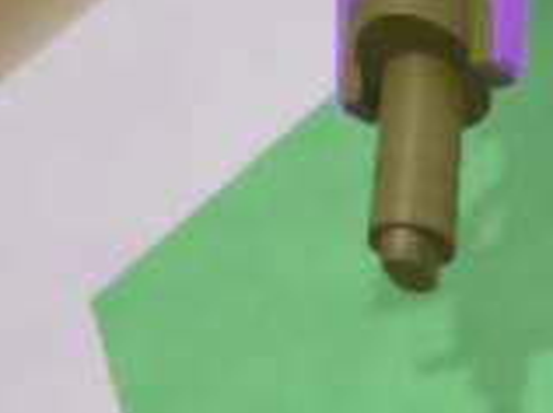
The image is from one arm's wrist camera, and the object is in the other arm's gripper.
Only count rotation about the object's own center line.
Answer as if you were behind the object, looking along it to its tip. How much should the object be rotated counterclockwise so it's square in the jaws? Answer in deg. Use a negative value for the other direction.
-14

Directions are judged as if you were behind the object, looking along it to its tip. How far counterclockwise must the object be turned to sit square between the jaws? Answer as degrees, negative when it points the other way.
-14
